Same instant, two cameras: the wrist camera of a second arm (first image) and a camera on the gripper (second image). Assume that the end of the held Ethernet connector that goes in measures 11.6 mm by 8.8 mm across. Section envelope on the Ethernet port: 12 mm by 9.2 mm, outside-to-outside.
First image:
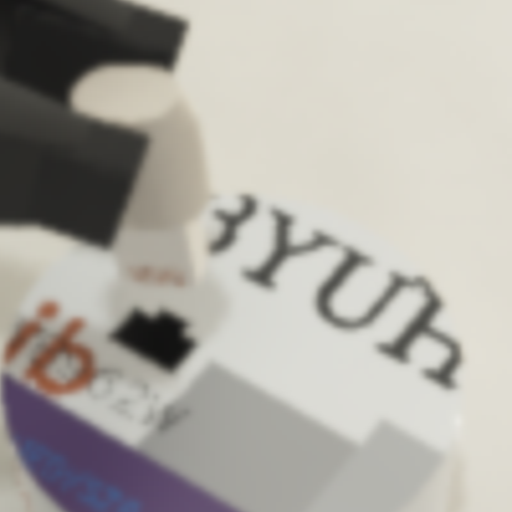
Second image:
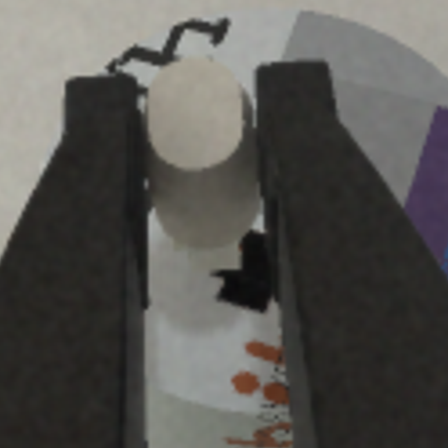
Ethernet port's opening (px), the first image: x=153, y=340
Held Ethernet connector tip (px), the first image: x=164, y=269
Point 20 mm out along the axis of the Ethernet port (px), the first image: x=145, y=255
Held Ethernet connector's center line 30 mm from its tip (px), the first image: x=131, y=119
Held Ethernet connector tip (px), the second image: x=213, y=231
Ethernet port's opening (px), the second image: x=254, y=270
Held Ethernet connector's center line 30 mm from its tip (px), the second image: x=197, y=130
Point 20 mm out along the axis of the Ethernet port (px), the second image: x=254, y=197
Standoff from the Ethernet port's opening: 10 mm
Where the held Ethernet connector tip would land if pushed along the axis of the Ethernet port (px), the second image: x=215, y=267
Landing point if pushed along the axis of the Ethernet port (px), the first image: x=168, y=312

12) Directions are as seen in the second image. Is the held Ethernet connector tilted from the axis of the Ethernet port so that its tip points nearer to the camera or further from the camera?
Further

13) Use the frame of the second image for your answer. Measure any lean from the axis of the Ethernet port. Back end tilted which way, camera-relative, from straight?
Toward the camera.

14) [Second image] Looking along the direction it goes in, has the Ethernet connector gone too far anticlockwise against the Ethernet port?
Yes

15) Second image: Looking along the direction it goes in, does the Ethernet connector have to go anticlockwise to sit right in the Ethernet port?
No

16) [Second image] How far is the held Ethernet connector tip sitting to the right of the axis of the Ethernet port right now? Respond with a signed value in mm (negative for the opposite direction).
-6

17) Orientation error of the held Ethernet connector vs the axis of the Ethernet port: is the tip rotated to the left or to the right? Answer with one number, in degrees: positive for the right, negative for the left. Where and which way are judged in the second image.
2.1

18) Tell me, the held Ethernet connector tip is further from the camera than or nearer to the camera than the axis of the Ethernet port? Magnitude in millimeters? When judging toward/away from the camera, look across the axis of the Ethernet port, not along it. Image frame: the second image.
Further, 1 mm

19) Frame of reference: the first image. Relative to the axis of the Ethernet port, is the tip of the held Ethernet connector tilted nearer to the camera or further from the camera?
Nearer

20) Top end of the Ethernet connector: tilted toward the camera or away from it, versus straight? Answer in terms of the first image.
Away
